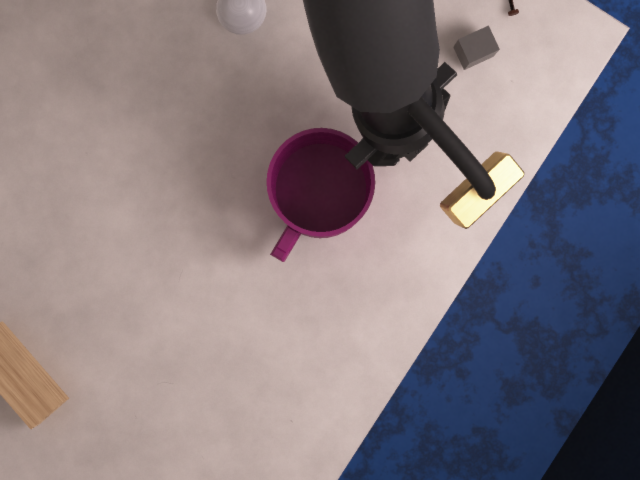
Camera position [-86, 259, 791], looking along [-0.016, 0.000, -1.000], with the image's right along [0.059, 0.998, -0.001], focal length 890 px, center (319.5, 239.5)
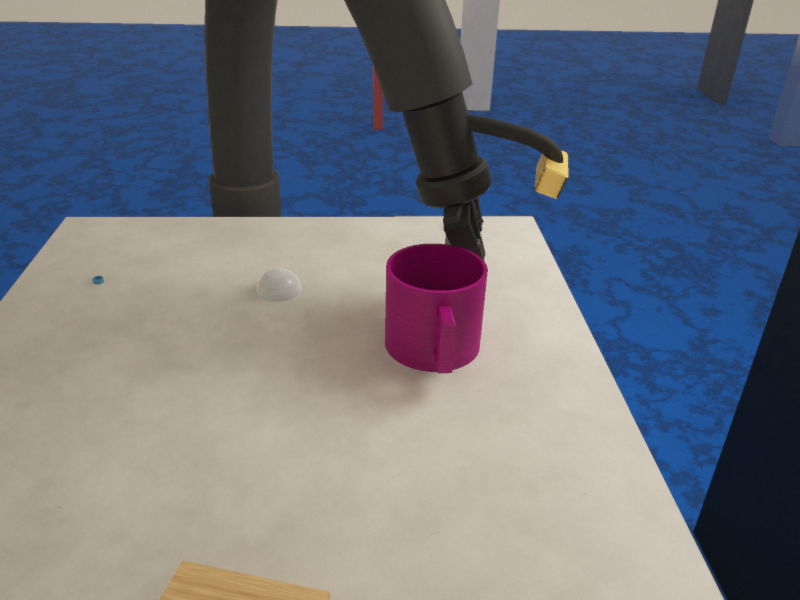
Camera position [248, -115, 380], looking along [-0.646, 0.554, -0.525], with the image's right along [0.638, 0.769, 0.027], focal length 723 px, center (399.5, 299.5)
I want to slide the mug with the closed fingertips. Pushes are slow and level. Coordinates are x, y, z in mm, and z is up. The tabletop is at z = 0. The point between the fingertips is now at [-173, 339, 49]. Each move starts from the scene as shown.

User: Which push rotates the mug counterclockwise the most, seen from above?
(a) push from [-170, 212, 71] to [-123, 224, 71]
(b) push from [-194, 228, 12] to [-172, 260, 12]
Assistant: (a)

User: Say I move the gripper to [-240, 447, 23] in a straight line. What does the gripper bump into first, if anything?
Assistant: Nothing
